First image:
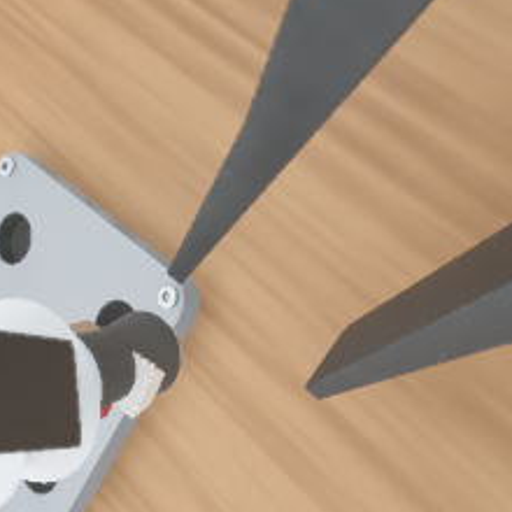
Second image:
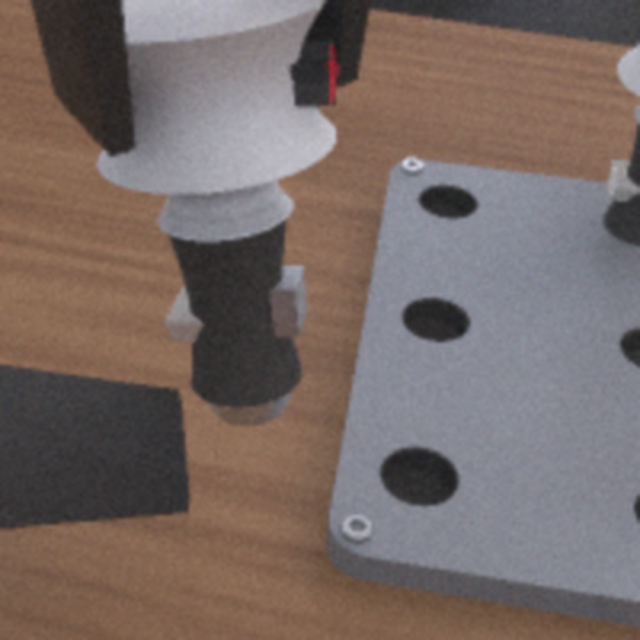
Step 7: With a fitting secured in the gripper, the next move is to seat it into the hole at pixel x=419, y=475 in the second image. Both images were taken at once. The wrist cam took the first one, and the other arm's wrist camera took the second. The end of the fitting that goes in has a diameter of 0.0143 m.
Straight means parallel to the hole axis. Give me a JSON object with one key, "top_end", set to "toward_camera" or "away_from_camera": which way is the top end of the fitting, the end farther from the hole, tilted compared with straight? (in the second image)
{"top_end": "away_from_camera"}
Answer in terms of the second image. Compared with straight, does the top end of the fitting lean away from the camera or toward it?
away
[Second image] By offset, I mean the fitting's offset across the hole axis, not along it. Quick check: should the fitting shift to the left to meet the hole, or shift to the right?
It should shift to the right.
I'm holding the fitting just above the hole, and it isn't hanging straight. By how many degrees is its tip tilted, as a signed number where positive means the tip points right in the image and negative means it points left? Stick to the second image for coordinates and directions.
9.1°
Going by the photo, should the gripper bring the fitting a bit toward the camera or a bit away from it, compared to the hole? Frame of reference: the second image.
A bit away from the camera, 12.3 mm.
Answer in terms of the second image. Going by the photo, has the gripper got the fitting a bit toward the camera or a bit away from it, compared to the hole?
A bit toward the camera, 12.3 mm.
